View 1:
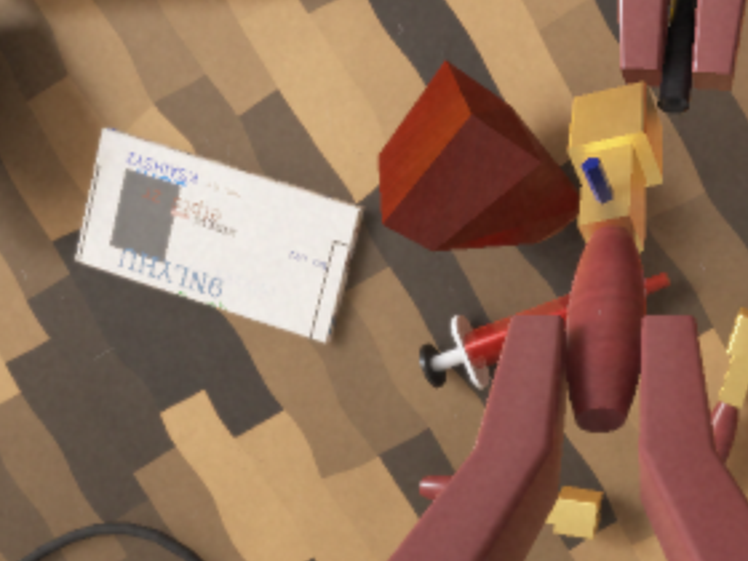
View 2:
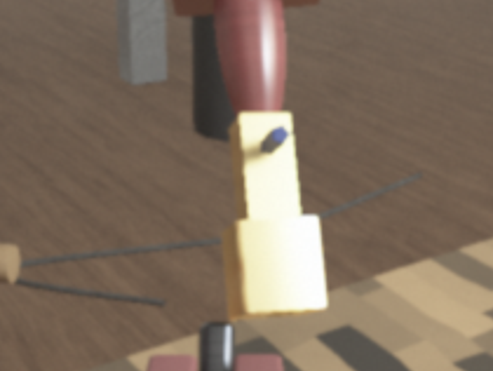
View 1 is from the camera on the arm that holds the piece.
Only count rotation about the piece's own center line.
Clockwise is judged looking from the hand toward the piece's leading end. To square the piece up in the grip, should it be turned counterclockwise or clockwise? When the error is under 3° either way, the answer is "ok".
Clockwise
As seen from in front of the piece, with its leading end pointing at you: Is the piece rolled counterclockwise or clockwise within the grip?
Clockwise
